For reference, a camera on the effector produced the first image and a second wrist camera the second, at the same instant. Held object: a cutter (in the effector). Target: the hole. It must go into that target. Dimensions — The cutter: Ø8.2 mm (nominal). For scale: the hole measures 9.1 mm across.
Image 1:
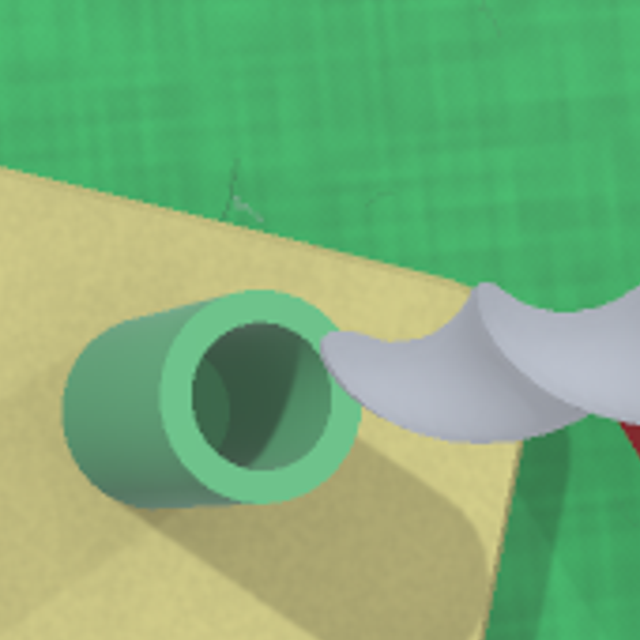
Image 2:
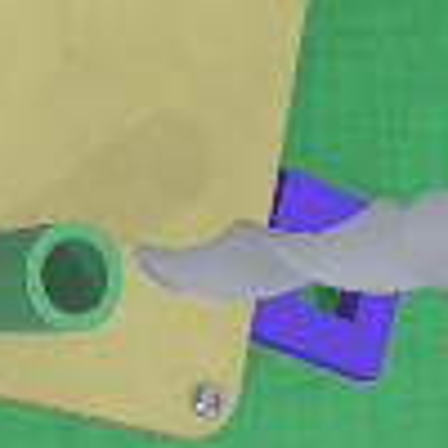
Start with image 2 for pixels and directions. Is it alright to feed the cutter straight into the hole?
Yes. It's lined up and straight, so push it straight in.
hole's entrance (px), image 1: [262, 396]
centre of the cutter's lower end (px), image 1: [380, 378]
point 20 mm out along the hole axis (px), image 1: [391, 377]
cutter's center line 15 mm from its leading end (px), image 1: [497, 361]
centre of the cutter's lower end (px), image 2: [162, 267]
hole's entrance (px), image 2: [75, 276]
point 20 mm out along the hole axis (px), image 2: [169, 267]
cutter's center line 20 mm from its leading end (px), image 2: [279, 256]
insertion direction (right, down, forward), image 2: [-0.46, 0.00, 0.89]
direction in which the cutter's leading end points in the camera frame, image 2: [-0.46, 0.00, 0.89]
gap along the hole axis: 18.6 mm
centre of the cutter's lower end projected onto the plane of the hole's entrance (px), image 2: [75, 276]
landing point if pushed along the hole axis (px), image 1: [261, 396]
